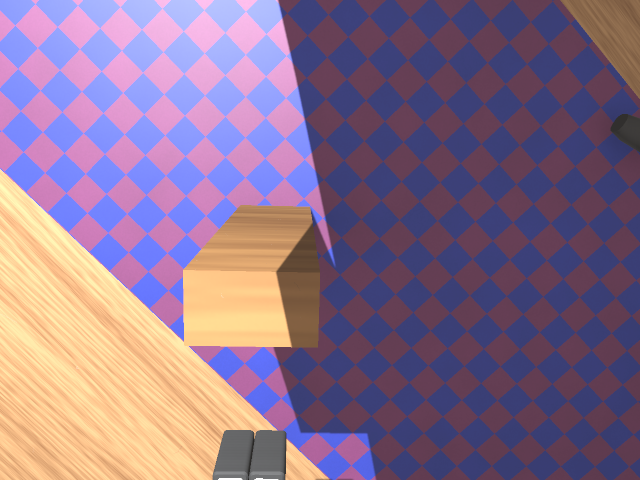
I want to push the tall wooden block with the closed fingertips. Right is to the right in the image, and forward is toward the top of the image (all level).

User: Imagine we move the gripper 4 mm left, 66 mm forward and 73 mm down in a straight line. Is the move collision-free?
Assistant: No.
